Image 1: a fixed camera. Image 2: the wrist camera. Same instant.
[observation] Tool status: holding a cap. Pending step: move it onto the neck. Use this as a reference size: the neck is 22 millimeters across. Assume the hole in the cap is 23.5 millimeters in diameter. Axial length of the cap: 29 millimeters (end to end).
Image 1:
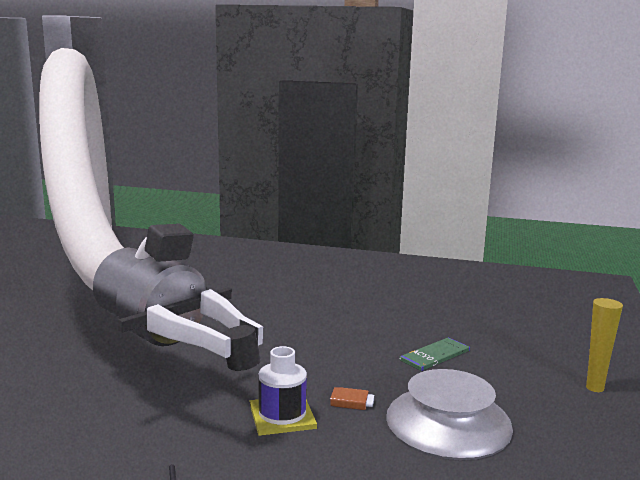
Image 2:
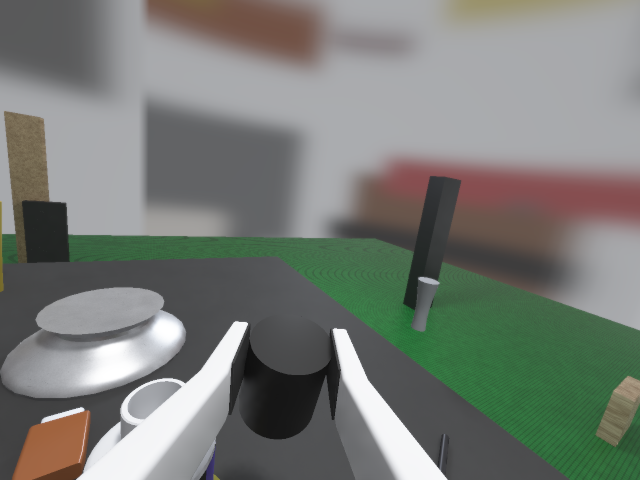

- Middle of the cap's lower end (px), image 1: [244, 363]
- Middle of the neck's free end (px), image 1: [282, 351]
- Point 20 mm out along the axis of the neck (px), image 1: [282, 331]
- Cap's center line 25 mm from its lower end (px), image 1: [238, 336]
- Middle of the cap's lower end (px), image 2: [277, 400]
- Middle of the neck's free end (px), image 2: [157, 398]
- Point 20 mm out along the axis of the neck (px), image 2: [157, 350]
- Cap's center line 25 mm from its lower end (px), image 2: [290, 348]
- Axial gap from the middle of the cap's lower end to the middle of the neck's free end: 4 mm
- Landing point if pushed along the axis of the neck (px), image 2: [276, 409]
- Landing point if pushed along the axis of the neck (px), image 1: [244, 367]
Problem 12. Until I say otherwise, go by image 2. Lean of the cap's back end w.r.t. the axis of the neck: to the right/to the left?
Right
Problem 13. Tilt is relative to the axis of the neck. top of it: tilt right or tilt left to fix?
left
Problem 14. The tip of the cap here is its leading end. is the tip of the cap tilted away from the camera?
yes
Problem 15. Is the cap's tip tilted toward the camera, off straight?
No.
